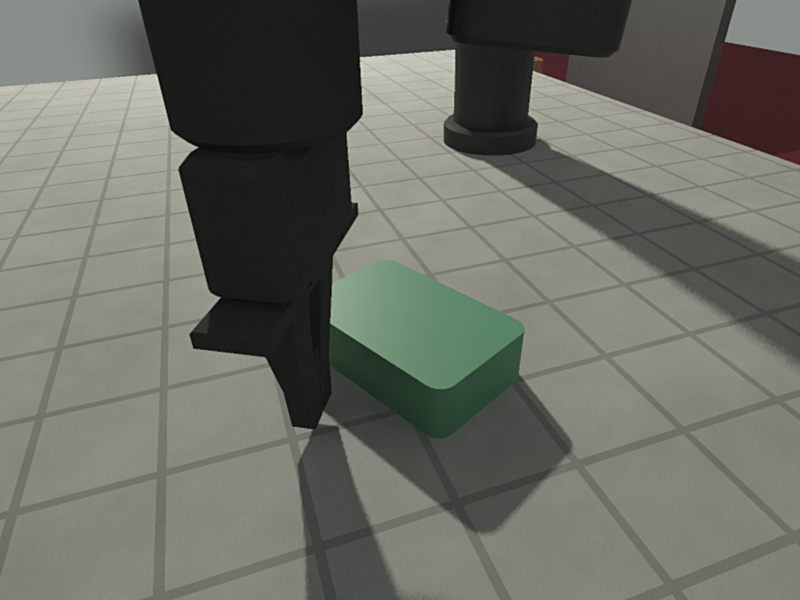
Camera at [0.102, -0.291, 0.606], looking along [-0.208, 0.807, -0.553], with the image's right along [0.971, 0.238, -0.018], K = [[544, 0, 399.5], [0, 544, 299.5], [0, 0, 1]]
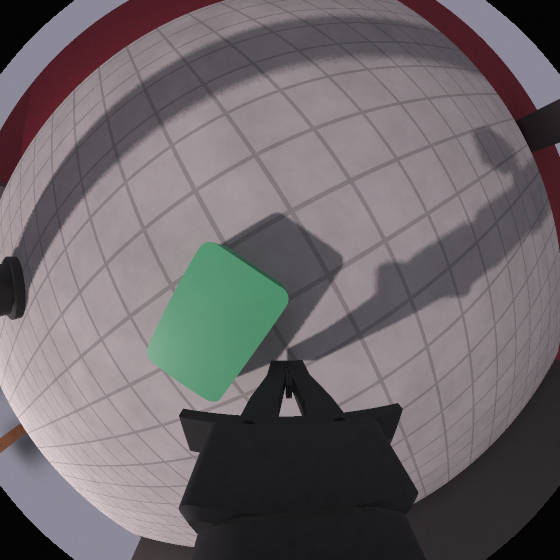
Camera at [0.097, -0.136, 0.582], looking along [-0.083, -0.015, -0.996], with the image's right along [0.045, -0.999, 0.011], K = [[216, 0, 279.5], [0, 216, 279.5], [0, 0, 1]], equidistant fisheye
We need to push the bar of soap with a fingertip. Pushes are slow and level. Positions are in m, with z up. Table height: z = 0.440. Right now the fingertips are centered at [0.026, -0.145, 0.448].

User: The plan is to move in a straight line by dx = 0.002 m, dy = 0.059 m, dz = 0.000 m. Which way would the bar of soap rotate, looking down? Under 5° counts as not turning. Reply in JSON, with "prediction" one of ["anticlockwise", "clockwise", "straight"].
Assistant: {"prediction": "clockwise"}

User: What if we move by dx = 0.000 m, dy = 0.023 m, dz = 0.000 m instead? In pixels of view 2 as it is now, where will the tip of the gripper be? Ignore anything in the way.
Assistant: [253, 365]

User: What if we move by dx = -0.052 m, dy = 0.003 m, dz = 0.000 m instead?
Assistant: [278, 421]
